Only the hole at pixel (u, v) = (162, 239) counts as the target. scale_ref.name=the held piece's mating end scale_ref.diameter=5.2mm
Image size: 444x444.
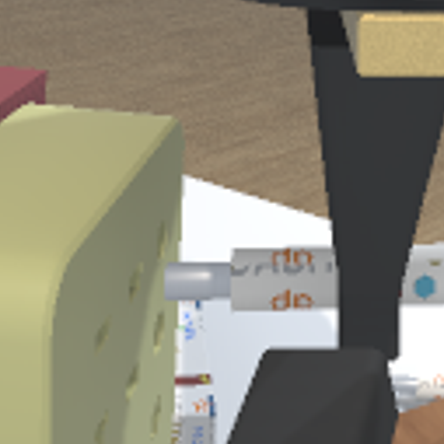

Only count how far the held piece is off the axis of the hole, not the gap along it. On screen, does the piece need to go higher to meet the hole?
Yes
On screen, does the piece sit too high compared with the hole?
No
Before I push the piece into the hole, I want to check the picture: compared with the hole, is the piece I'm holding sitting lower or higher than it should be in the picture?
lower
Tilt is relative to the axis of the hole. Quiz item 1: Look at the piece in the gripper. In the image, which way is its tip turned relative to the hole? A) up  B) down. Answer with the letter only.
B
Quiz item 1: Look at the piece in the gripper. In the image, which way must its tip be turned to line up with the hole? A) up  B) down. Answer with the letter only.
A
